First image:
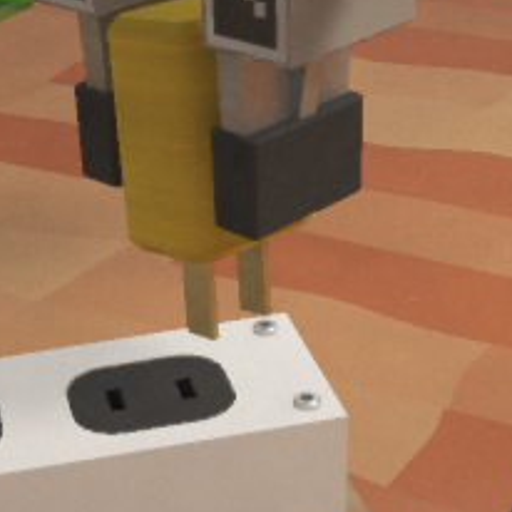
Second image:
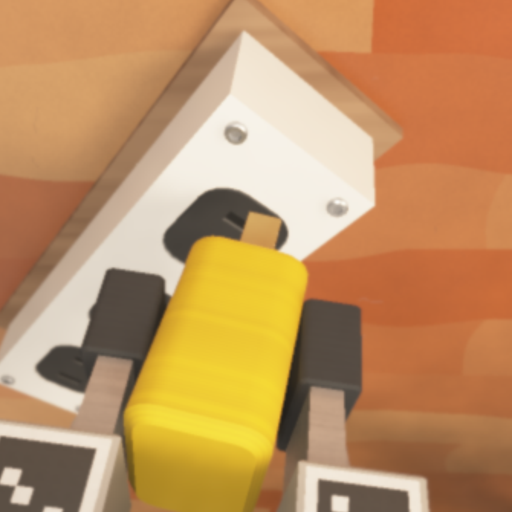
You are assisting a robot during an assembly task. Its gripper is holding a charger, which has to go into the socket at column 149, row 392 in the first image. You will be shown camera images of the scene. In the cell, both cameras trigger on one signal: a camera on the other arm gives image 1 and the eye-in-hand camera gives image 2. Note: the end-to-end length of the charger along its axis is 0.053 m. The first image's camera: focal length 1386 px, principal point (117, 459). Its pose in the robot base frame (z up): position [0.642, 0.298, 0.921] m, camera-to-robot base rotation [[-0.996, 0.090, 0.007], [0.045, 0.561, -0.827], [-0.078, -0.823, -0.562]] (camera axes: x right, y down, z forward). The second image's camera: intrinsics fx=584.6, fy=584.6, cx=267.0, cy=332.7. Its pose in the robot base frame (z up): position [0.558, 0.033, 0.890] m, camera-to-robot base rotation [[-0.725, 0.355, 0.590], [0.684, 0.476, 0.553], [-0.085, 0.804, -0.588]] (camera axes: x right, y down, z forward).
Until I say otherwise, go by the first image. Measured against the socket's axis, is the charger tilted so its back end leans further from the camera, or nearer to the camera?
Further
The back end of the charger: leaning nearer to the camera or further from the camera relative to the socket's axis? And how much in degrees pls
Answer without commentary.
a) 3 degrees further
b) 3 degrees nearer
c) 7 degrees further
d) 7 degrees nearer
c
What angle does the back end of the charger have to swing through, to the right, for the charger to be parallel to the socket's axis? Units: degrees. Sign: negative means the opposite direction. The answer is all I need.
+1
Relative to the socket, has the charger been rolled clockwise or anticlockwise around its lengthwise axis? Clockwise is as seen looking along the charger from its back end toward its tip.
Anticlockwise
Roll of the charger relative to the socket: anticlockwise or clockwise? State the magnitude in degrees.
31 degrees anticlockwise
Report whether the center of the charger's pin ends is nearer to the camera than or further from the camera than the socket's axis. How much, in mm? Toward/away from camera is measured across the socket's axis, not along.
2.4 mm further
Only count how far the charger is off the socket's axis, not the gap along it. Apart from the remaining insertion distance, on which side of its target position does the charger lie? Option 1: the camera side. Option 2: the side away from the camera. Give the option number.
2
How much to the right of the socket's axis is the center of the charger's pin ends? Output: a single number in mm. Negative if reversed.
+14.6
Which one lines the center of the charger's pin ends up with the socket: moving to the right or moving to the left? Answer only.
Left
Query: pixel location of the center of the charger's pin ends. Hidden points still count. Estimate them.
(230, 324)
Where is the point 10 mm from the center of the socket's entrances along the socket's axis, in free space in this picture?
(146, 343)
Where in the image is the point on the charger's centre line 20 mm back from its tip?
(222, 212)
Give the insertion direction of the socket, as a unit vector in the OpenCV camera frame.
[0.08, 0.82, 0.56]
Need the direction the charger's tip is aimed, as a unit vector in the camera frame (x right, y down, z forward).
[0.10, 0.89, 0.45]
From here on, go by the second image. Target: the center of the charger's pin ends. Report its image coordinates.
(261, 241)
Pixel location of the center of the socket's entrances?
(224, 239)
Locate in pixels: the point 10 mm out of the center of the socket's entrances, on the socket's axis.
(218, 271)
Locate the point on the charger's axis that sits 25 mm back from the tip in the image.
(234, 333)
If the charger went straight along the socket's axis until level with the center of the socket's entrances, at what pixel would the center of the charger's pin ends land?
(265, 204)
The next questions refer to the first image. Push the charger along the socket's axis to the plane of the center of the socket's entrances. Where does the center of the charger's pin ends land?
(232, 380)
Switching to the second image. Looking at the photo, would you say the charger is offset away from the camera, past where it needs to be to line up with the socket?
No
